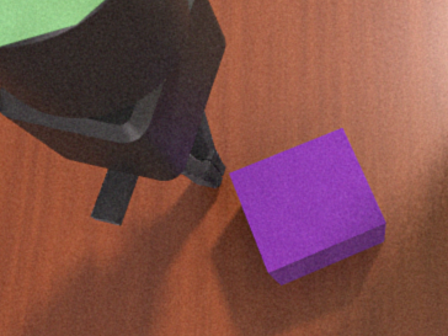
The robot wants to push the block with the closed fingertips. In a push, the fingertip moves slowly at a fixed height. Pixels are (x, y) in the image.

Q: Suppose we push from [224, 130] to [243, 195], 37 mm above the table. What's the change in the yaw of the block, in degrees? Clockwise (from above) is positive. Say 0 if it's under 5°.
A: -23

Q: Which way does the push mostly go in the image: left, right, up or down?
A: down
